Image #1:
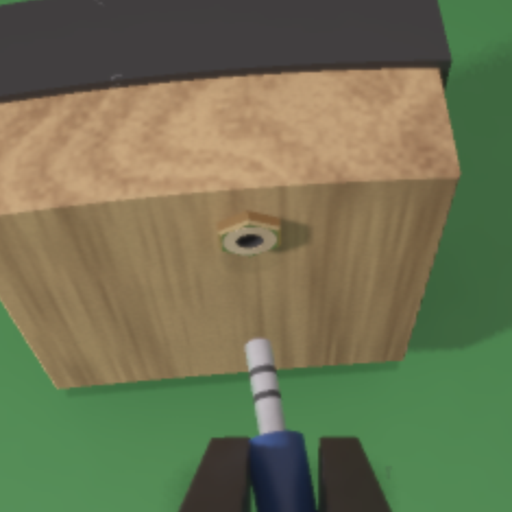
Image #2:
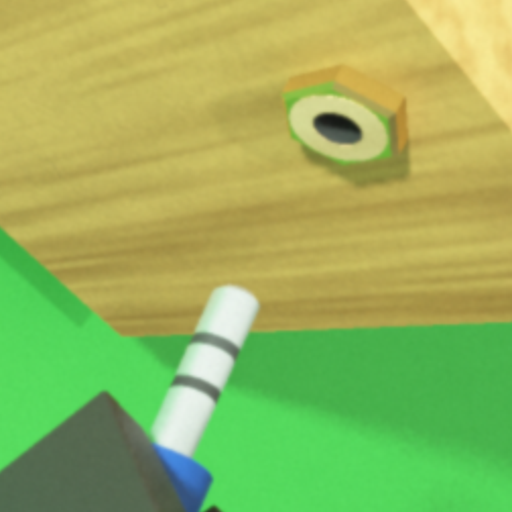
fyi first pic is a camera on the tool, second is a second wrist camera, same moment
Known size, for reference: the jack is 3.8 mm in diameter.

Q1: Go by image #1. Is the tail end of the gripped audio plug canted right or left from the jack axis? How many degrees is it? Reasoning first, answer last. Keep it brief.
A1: Tip at (257, 341)
20 mm back along its center line: (282, 486)
If it were straight, that would be at (269, 489)
The difference has a component of 13.7 px right
At about 8.08 px/mm, that's 13.7 / 8.08 = 1.7 mm
Its tail end leans asin(1.7 / 20) = 5° that way, so its tip points left
So: right, 5°
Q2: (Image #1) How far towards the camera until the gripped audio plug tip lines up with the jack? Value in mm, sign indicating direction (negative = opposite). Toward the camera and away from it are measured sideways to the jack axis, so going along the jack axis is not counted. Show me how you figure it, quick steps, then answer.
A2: Image #1: tip at (257, 341), jack at (249, 241)
Image #2: tip at (238, 293), jack at (337, 128)
Let g be the gap along the axis, d the offset away from image #1's camera, and s the offset to the right in image #1
s ≈ 0.0 mm
In image #1 it looks 13.2 mm out along the axis: 0.86 g + 0.51 d = 13.2
In image #2 it looks -0.5 mm across the axis (right is positive): -0.61 d + 0.79 s = -0.5
Solving: g = 14.9 mm, d = 0.8 mm
So: 0.8
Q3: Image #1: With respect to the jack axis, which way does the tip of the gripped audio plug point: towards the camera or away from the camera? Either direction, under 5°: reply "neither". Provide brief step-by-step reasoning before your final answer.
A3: If it were straight, the gripped audio plug would be seen about 66° from end-on
It's seen about 65° from end-on
Its tail end leans 66 - 65 = 1° towards the camera, so its tip points away from the camera
So: neither
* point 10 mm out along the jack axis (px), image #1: (254, 306)
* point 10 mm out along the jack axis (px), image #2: (276, 239)
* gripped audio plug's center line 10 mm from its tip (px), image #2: (184, 413)
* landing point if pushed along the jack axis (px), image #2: (328, 130)
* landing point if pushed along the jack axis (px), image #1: (250, 244)
